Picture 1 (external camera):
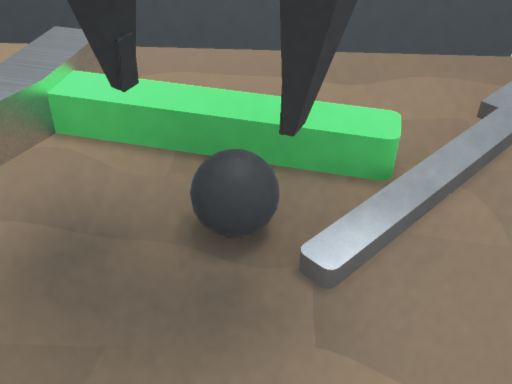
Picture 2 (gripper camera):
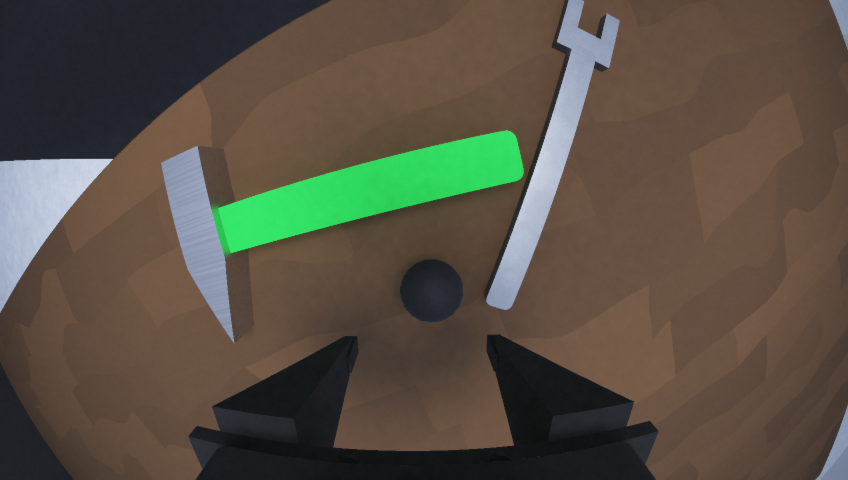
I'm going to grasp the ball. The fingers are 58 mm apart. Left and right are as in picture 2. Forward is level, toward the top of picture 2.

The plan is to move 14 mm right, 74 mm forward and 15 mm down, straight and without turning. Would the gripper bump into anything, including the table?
No.
